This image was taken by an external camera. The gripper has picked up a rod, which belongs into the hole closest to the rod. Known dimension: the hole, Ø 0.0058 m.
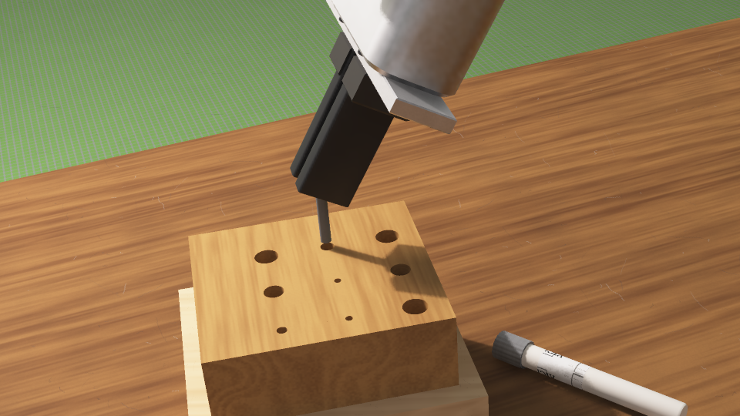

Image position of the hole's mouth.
(327, 246)
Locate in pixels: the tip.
(326, 240)
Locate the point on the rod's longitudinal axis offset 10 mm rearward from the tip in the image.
(323, 219)
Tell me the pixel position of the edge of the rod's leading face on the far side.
(325, 237)
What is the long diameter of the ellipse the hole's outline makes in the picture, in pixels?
14
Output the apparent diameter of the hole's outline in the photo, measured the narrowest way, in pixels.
8
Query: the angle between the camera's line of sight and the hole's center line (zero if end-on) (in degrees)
57
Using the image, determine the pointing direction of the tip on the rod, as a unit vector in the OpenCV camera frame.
[0.08, 0.87, 0.49]
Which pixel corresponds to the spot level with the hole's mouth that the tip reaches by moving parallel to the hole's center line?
(326, 246)
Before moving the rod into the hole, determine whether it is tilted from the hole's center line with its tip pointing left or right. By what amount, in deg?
0°
